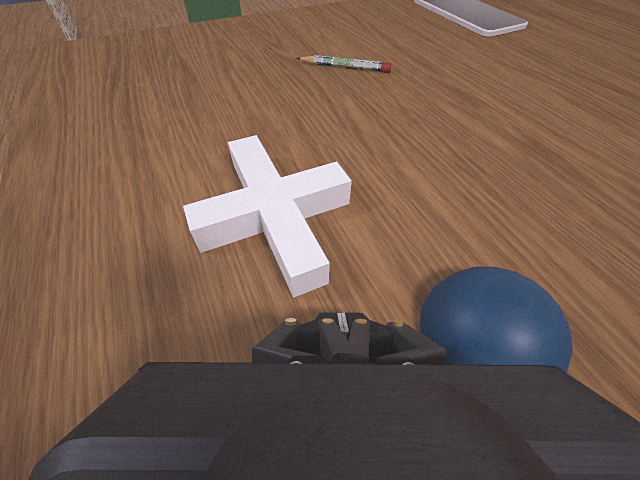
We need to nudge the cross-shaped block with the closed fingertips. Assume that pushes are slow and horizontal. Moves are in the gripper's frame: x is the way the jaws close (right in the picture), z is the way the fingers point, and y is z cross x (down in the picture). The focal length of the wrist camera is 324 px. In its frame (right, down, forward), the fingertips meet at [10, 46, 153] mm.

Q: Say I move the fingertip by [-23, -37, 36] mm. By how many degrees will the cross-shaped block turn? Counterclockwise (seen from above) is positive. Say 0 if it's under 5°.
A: 0

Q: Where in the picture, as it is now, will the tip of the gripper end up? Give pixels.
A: [297, 249]

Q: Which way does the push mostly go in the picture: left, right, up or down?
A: up

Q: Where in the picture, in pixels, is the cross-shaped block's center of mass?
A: [272, 204]

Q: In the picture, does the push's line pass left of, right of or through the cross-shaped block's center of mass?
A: Through it

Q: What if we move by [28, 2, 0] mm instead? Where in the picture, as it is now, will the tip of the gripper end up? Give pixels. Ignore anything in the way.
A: [399, 342]

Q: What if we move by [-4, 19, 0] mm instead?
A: [332, 375]

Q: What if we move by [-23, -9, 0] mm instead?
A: [292, 316]

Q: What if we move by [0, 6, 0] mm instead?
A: [340, 347]
